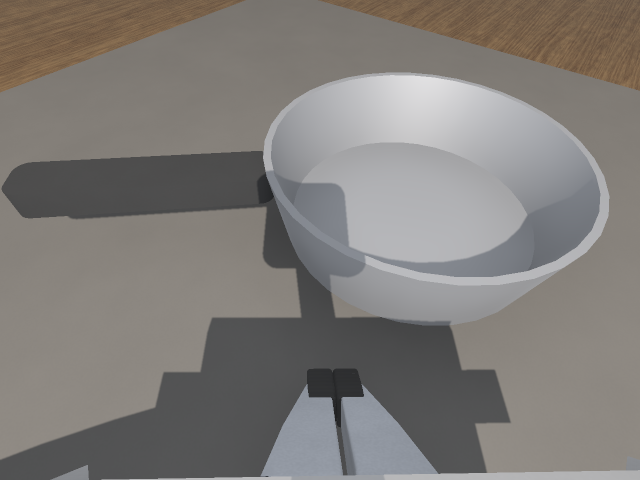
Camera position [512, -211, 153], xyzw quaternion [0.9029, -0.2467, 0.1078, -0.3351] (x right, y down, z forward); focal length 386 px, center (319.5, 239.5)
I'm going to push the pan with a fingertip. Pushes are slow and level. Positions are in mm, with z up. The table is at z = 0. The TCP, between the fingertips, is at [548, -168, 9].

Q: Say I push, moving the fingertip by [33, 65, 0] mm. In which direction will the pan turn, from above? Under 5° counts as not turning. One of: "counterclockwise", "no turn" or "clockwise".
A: clockwise

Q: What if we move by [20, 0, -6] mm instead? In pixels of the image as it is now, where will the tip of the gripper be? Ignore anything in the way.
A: [373, 362]

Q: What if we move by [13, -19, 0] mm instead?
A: [391, 407]
